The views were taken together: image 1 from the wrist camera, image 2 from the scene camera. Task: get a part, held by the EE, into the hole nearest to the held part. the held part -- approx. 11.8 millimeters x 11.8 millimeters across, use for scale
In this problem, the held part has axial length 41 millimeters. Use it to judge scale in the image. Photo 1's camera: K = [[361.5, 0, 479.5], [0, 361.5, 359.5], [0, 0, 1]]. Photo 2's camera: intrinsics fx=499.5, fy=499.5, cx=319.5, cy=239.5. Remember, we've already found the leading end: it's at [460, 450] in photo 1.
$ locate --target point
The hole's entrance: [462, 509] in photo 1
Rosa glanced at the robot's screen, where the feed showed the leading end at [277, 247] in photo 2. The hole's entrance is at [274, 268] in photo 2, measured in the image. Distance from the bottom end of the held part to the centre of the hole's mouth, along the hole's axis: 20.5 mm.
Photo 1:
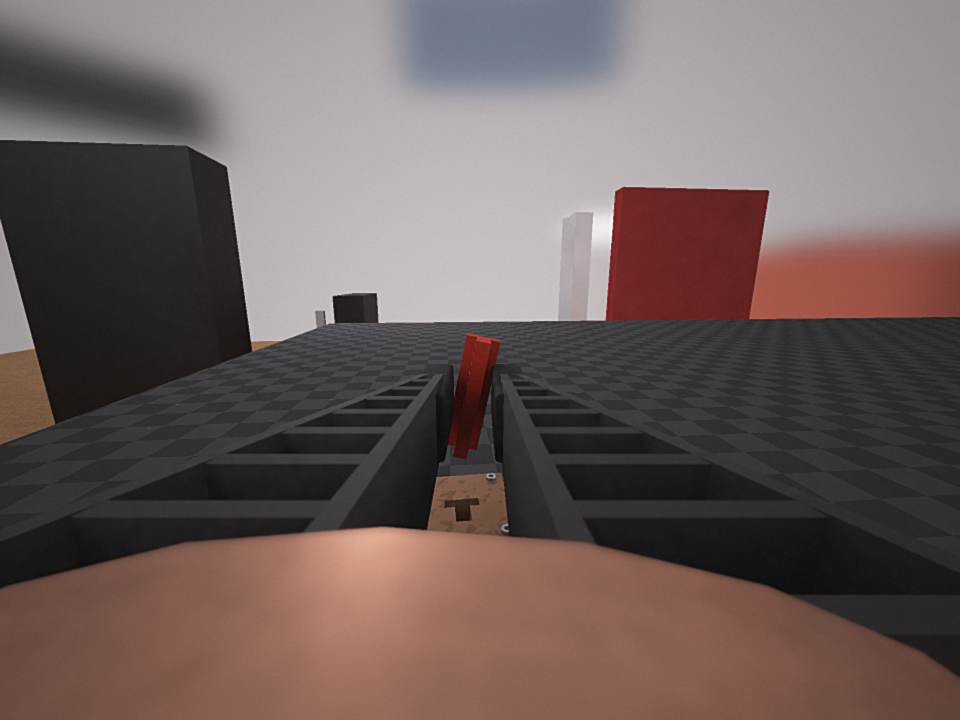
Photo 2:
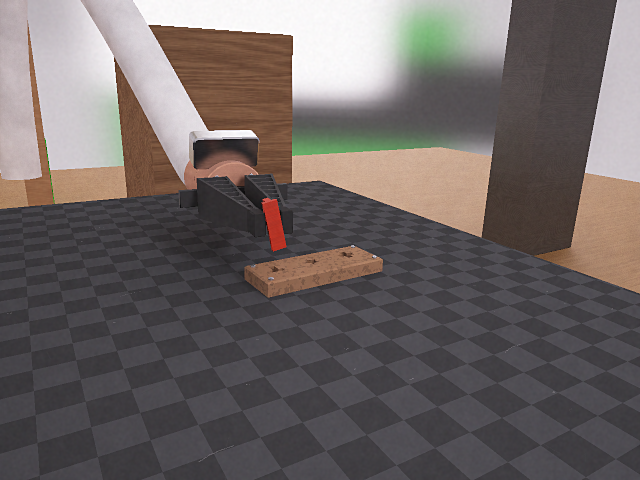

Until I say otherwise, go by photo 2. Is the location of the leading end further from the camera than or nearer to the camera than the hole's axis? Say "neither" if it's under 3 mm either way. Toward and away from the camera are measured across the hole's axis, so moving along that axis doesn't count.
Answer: Nearer

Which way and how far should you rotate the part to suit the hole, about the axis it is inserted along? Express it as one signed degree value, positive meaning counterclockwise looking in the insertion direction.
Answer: +7.8°

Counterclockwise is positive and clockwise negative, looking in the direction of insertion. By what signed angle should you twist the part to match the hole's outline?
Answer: +7.8°

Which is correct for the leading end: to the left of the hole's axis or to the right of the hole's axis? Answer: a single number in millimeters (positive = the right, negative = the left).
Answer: 2

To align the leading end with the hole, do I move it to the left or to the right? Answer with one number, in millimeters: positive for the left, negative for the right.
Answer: 2

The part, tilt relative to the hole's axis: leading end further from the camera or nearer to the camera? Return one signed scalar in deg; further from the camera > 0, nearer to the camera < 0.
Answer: 4.2
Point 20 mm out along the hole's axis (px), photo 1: [462, 457]
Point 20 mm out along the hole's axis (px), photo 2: [274, 246]
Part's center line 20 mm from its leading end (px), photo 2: [272, 224]
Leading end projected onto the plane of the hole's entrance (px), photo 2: [277, 270]
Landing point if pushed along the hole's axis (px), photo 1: [461, 502]
